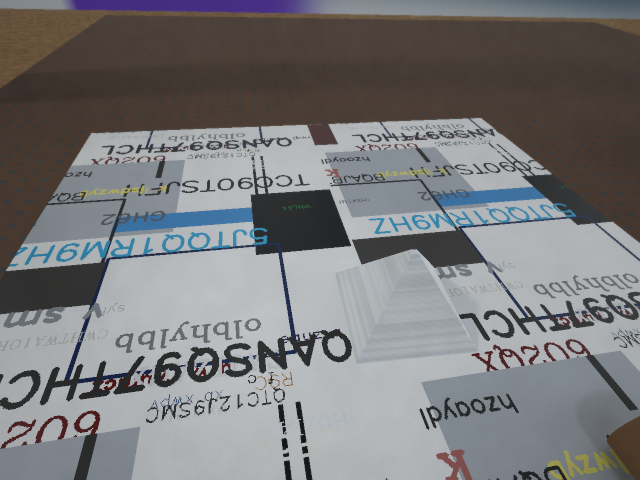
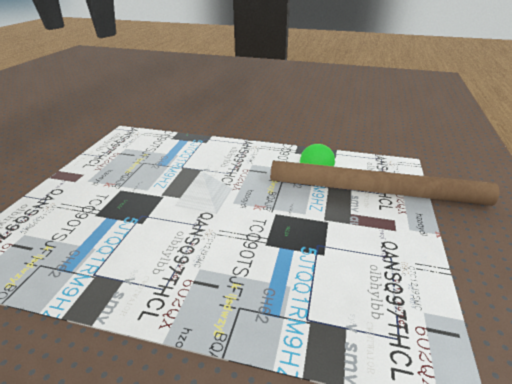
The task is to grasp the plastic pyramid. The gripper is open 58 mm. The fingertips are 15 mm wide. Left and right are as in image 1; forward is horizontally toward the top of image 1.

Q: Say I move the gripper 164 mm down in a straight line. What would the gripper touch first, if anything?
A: The table
